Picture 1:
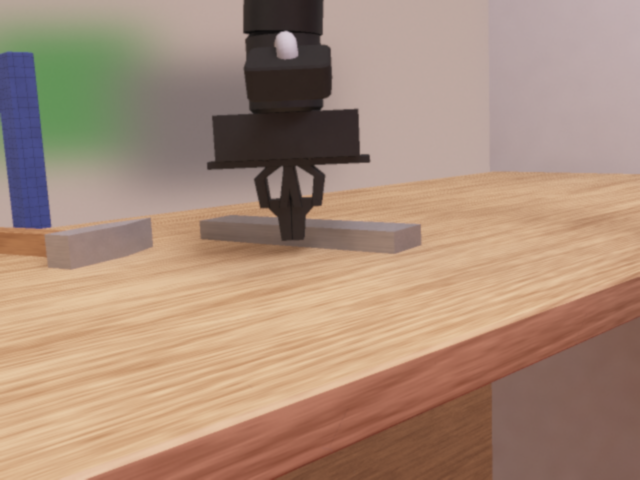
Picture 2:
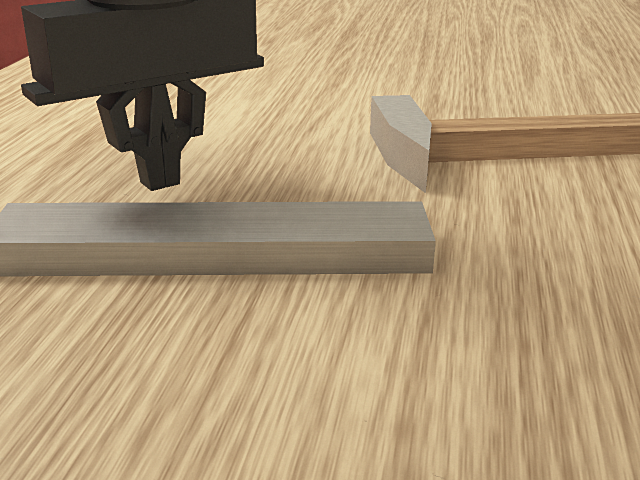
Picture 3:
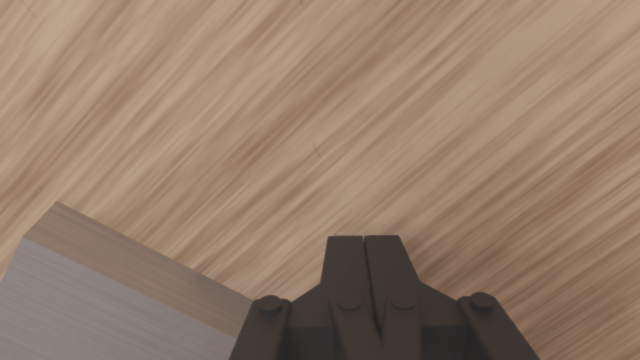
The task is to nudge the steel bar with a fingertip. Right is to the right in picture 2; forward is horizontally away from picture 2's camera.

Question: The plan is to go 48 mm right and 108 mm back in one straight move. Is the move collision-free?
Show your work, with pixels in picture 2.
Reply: Path of the gripper's tip: (160, 183) to (225, 284)
Height above the table: 13 mm to 13 mm
After 25 mm, a finger hits the steel bar at (160, 202).
Answer: No
